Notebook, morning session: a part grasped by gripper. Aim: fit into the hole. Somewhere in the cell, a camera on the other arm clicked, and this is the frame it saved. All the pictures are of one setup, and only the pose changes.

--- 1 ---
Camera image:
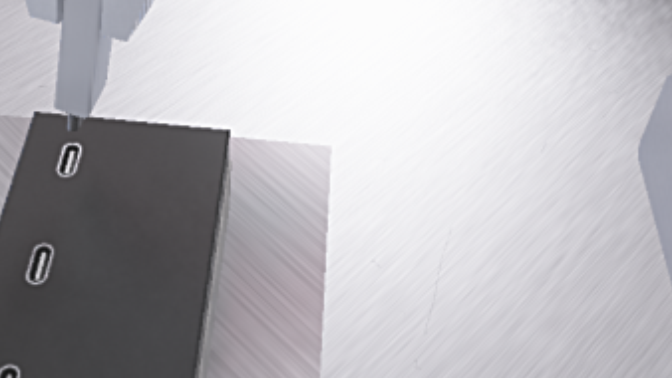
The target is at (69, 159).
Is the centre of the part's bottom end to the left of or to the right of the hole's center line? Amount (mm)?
Right, 2.7 mm
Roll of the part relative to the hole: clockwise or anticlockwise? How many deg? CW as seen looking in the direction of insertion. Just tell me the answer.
Clockwise, 8°
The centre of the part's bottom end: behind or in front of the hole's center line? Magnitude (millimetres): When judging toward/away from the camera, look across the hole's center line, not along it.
Behind, 0.4 mm
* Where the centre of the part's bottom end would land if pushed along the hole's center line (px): (81, 156)

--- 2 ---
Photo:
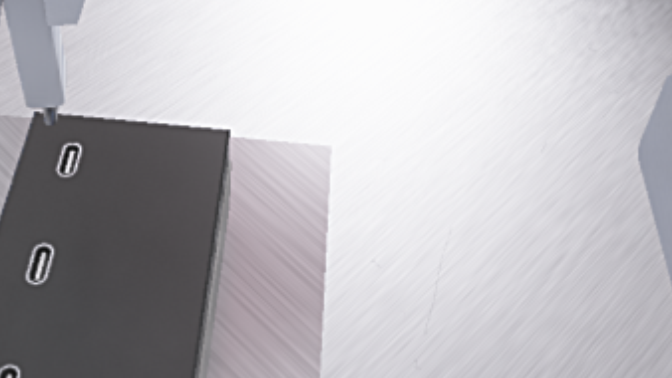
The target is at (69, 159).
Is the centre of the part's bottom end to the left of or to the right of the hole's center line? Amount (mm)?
Left, 2.3 mm
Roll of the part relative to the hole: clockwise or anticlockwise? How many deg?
Anticlockwise, 10°
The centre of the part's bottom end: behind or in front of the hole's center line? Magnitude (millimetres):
In front, 4.5 mm
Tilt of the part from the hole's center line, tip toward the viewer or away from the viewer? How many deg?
Toward, 2°
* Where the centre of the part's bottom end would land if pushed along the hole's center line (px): (60, 176)

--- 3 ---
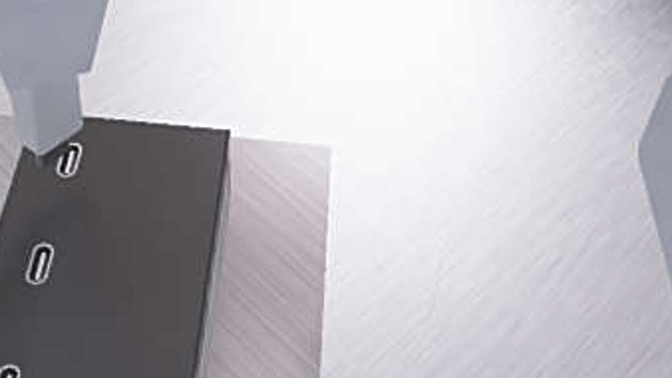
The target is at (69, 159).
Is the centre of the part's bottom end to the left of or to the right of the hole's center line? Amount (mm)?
Left, 3.1 mm
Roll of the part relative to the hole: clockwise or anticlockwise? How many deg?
Clockwise, 35°
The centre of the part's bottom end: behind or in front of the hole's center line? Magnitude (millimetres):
In front, 5.2 mm
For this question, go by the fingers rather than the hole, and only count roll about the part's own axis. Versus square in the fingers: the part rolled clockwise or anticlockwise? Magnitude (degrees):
Anticlockwise, 27°
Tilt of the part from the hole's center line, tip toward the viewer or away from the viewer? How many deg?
Toward, 3°
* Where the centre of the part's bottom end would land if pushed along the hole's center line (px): (57, 179)

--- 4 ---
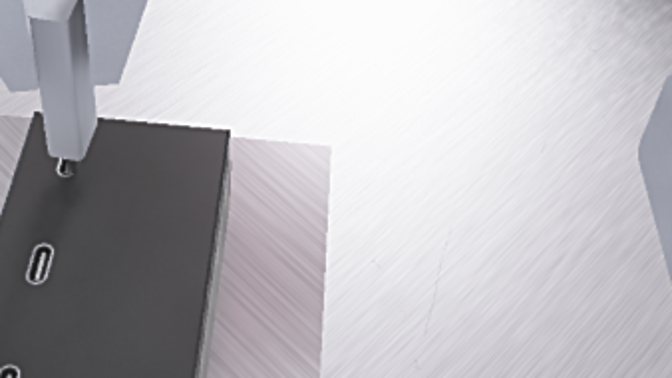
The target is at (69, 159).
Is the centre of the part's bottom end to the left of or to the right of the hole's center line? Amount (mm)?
Right, 1.4 mm
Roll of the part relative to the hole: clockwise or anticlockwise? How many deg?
Clockwise, 5°
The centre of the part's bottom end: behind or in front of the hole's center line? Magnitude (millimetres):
In front, 0.7 mm
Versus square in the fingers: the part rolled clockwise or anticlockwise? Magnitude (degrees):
Clockwise, 19°
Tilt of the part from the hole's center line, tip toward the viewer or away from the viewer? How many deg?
0°
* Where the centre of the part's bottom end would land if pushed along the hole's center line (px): (76, 161)

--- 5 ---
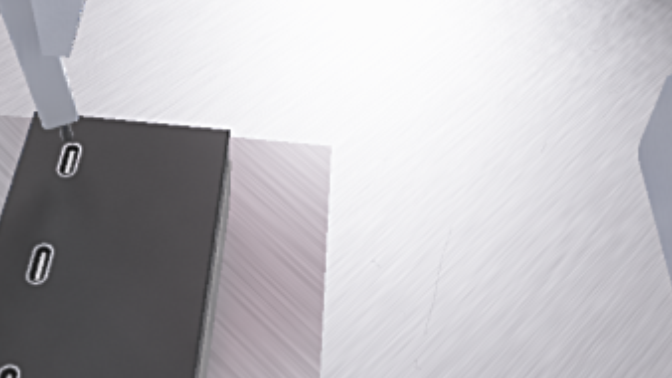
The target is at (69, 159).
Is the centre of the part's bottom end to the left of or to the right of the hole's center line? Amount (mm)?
Left, 0.1 mm
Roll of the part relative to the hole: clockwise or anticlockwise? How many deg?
Anticlockwise, 22°
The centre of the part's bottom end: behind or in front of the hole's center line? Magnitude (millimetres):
Behind, 2.3 mm
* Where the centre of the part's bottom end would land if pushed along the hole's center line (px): (68, 152)

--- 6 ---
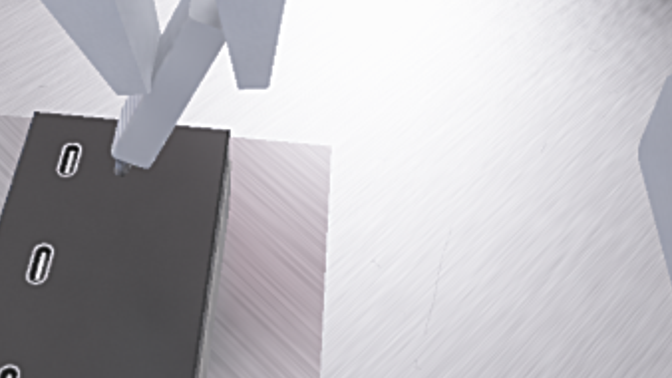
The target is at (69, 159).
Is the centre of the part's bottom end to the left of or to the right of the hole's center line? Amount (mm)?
Right, 10.7 mm
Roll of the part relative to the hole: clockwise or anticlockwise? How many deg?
Anticlockwise, 1°
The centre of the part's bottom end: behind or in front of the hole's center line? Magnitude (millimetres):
In front, 23.8 mm
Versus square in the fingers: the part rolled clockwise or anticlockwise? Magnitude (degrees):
Clockwise, 1°
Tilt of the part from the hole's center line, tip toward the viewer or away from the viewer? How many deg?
Away, 8°
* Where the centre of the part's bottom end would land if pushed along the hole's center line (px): (128, 239)
